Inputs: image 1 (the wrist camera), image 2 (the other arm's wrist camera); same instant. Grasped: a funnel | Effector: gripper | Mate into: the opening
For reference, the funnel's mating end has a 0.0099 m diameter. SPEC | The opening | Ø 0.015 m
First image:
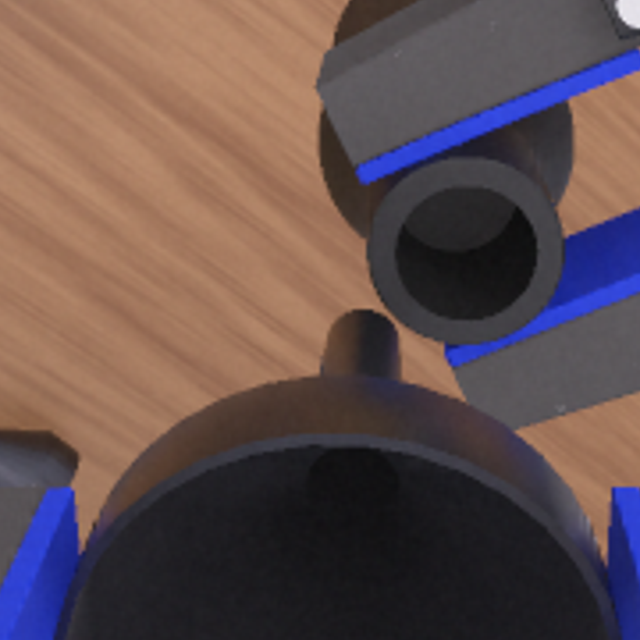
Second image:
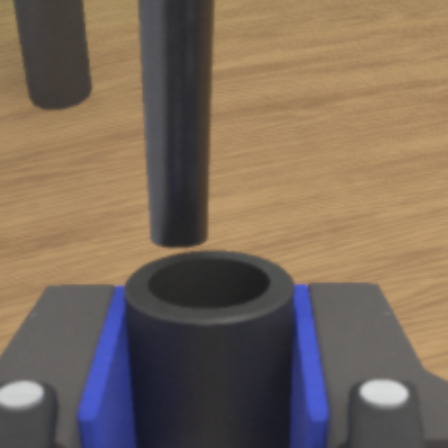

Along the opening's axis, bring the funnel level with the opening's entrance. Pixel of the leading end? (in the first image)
(363, 342)
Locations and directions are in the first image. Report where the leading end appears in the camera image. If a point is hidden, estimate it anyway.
(363, 343)
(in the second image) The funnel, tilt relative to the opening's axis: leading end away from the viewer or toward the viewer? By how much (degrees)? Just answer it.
Toward, 0.6°
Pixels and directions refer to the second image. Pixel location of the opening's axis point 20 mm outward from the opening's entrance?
(206, 122)
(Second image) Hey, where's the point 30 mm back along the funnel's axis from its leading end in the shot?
(176, 18)
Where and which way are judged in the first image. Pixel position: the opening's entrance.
(466, 254)
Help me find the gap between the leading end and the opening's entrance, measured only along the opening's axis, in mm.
0.2 mm
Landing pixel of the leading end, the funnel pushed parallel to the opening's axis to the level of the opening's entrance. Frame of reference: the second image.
(179, 239)
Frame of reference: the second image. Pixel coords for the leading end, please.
(179, 238)
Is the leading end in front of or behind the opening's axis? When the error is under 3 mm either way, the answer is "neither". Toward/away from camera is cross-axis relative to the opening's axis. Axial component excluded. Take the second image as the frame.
Behind
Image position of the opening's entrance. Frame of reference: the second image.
(209, 281)
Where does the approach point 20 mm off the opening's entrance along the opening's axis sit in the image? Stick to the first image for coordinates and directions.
(477, 316)
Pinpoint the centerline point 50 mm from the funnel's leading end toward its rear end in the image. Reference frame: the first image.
(347, 559)
